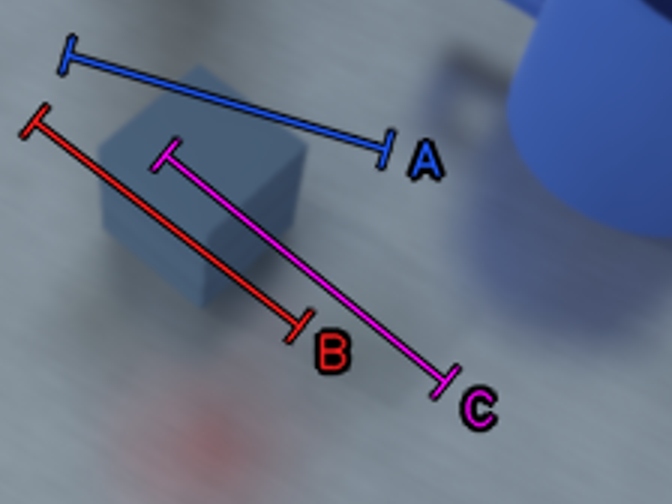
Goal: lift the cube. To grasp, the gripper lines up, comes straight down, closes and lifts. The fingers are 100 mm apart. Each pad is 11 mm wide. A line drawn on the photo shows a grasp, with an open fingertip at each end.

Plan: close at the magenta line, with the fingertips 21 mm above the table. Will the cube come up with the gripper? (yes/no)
no
